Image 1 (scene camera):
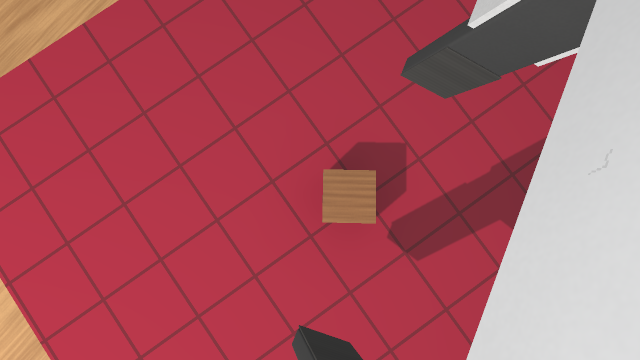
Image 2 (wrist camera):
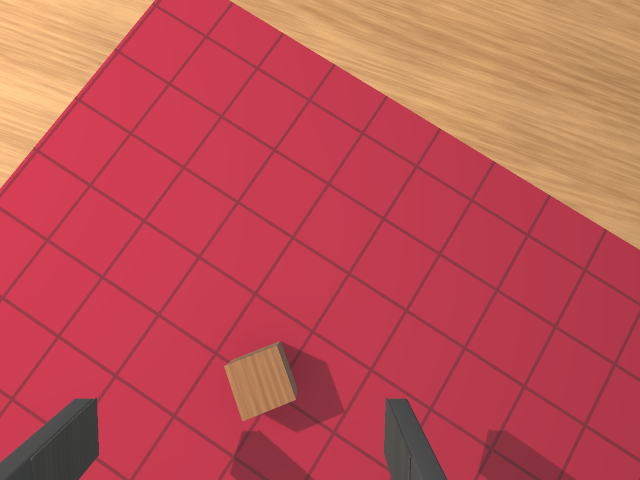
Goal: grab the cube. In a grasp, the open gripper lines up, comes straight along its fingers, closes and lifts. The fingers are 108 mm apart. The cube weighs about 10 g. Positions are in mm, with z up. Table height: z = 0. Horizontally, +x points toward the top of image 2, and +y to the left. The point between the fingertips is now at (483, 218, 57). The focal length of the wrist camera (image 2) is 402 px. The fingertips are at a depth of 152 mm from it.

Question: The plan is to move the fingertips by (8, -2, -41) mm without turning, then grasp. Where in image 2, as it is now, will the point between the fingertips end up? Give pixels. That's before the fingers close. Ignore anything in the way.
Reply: (260, 383)

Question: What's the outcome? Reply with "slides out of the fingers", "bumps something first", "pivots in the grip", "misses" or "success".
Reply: success

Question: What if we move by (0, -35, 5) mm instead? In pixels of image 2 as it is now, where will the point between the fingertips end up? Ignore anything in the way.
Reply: (335, 429)

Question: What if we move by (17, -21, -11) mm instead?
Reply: (300, 373)
